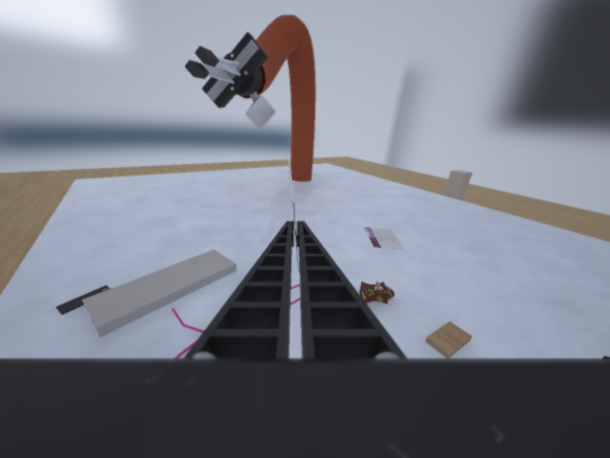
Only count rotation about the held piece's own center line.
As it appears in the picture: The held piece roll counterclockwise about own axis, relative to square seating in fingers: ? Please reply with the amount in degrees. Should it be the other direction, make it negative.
3

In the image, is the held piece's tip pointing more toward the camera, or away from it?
Away

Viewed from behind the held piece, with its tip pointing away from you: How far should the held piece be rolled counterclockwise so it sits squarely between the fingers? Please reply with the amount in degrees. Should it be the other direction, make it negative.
-3
